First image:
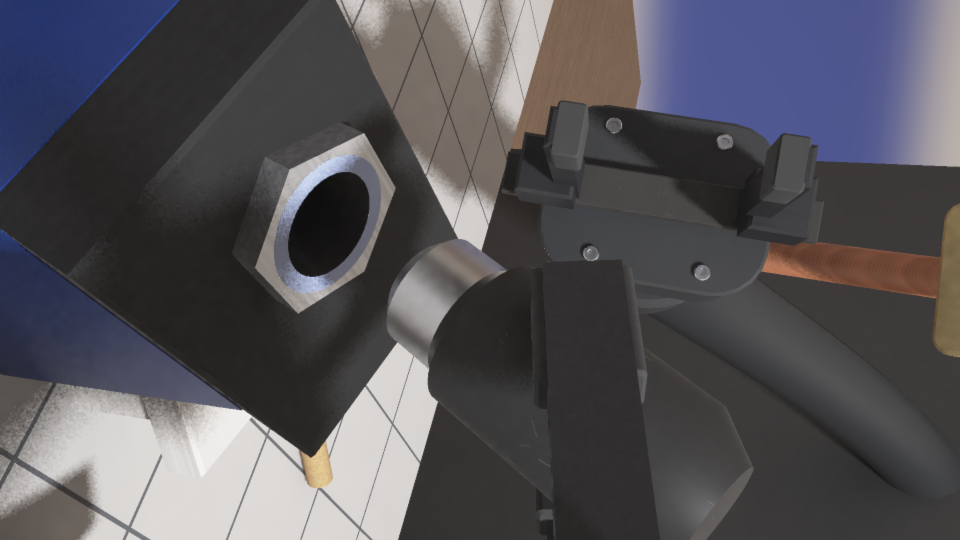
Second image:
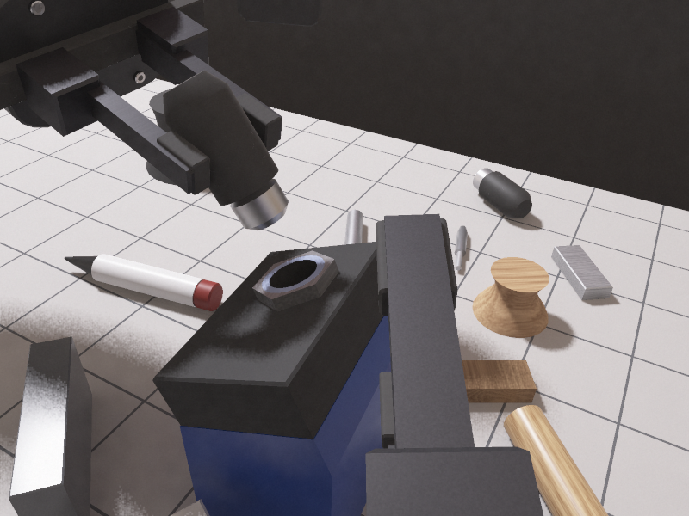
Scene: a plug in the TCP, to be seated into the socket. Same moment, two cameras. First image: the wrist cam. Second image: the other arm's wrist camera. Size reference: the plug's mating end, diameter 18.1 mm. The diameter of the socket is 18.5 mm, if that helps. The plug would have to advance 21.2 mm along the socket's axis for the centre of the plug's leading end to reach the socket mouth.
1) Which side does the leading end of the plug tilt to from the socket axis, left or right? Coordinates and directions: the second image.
Right
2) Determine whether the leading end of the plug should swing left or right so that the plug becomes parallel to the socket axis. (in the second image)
Left
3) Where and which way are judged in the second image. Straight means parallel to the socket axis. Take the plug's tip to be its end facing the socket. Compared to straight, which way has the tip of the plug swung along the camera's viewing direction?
Toward the camera
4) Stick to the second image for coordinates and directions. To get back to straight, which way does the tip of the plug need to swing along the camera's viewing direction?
Away from the camera
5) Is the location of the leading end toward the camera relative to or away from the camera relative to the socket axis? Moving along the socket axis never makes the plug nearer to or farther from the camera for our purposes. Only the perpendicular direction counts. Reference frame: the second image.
Away
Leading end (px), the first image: [420, 281]
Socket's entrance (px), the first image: [330, 225]
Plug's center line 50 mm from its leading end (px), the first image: [695, 501]
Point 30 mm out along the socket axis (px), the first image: [477, 304]
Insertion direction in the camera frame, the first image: [-0.79, -0.41, 0.45]
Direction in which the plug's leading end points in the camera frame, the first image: [-0.71, -0.54, 0.45]
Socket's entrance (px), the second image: [293, 273]
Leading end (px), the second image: [270, 220]
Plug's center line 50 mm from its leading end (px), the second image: [189, 90]
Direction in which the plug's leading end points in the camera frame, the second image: [0.47, 0.80, 0.38]
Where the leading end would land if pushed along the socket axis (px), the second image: [292, 270]
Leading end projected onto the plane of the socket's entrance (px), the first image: [318, 226]
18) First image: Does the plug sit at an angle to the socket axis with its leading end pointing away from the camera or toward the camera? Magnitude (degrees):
0°
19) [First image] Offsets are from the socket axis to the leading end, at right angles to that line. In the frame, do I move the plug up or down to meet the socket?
up
